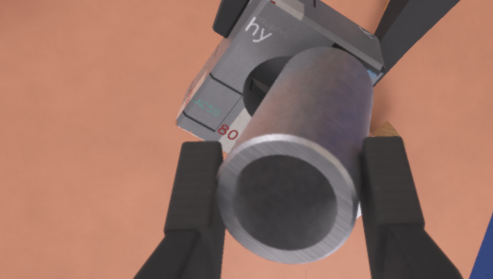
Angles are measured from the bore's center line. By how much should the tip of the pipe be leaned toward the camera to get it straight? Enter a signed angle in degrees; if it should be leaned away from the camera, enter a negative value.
12°

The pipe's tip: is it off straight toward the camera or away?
Away, by 12°.

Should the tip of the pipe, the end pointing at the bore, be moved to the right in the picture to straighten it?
No

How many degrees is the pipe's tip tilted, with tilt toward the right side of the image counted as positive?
9°

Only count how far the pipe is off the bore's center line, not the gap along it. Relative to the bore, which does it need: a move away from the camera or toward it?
away

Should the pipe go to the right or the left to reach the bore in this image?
The left

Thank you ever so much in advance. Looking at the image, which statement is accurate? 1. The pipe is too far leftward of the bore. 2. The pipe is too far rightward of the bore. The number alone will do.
2

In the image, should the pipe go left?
Yes
